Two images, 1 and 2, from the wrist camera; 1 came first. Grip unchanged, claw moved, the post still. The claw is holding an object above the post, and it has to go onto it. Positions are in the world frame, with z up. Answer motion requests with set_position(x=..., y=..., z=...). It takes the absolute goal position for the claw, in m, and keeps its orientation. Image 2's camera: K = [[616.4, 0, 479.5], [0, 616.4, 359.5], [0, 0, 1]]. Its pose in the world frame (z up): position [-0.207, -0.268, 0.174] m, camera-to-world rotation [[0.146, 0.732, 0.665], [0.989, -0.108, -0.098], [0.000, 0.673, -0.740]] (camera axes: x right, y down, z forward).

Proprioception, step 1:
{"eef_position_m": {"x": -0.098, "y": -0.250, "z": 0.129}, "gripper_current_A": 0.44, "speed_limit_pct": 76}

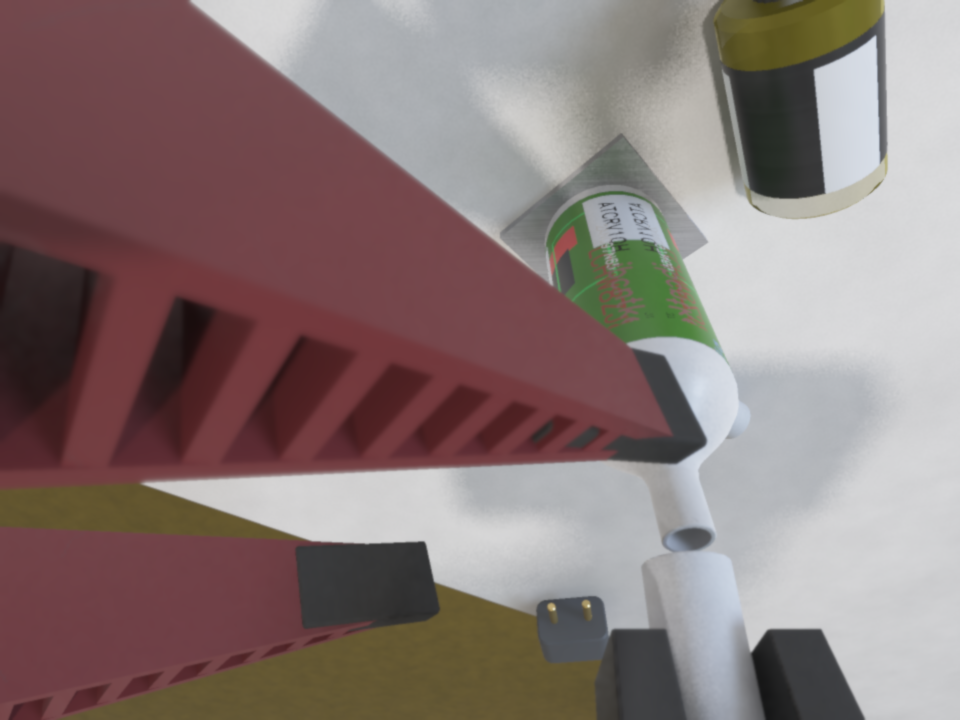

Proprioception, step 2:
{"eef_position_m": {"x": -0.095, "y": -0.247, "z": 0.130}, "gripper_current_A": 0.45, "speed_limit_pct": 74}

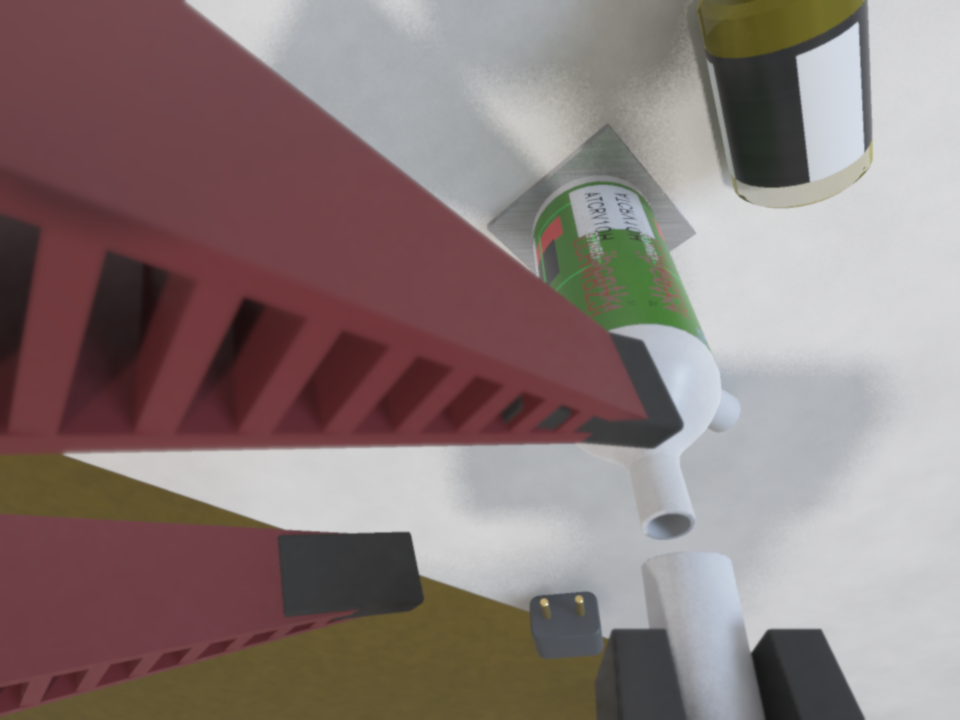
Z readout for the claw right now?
0.130

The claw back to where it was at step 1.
set_position(x=-0.098, y=-0.250, z=0.129)
